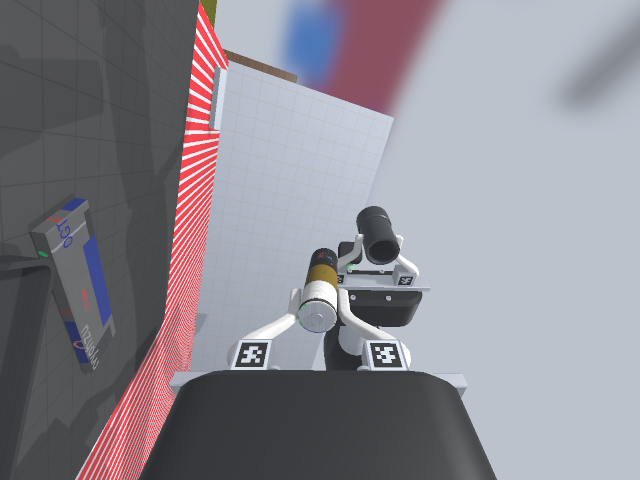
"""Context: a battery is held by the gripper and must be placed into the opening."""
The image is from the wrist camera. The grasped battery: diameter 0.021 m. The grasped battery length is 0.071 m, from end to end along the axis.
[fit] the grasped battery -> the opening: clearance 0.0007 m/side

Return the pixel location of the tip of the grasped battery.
(324, 259)
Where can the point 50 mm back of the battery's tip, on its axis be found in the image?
(319, 296)
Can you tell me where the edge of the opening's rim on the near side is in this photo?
(381, 241)
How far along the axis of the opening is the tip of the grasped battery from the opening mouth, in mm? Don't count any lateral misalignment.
6.7 mm
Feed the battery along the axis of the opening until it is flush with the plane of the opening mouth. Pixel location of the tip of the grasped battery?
(324, 254)
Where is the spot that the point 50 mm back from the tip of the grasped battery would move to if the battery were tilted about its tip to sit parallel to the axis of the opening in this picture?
(325, 311)
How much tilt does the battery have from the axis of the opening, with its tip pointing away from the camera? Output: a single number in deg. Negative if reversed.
+14
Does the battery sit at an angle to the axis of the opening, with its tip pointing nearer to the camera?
no
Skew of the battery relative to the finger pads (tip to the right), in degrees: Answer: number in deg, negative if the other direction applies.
+4
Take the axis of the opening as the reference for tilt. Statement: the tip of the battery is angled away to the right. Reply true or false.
true
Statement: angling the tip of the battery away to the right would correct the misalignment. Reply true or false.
false
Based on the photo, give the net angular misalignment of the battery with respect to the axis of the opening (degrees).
14 deg
